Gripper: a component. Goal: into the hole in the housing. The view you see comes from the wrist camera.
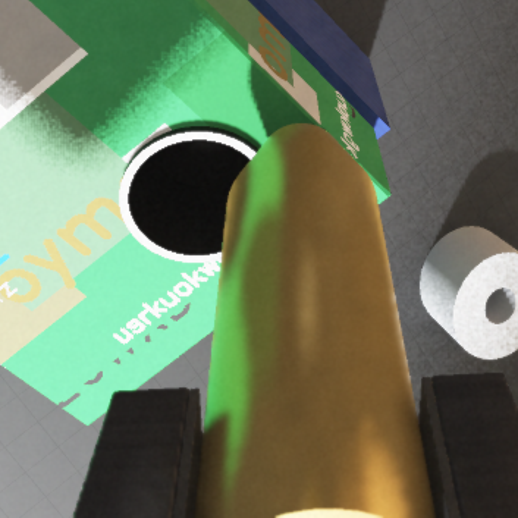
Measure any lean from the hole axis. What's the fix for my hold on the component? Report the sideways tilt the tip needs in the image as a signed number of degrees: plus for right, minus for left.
-1.8°

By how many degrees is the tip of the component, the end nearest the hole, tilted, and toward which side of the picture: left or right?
1.8° to the right

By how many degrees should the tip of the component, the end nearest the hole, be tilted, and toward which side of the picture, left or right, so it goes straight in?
1.8° to the left

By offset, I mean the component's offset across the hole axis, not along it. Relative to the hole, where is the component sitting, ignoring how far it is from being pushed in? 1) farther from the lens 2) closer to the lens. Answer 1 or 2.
2

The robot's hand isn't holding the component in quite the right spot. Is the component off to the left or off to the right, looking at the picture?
It's off to the right.

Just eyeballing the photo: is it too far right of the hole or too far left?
It's too far right.

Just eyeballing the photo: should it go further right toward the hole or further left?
It should go further left.
